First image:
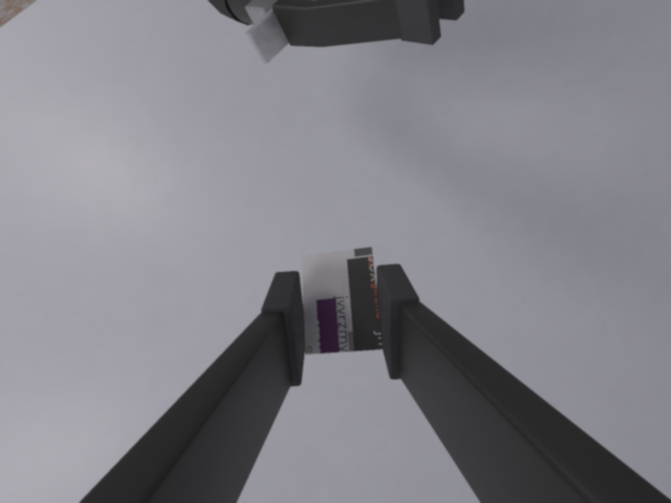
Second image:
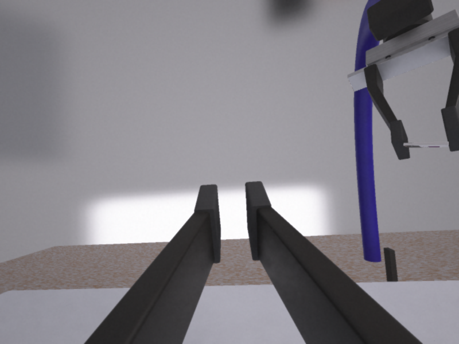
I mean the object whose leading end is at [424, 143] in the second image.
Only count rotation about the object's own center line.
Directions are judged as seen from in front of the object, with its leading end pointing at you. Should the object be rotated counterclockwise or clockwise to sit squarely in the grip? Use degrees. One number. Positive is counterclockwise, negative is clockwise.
12

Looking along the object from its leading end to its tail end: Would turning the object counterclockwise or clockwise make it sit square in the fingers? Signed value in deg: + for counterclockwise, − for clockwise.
12

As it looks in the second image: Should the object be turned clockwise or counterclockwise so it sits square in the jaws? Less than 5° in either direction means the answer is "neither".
counterclockwise

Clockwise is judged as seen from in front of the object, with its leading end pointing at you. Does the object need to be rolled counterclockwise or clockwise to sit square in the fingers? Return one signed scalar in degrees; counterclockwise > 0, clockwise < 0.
12
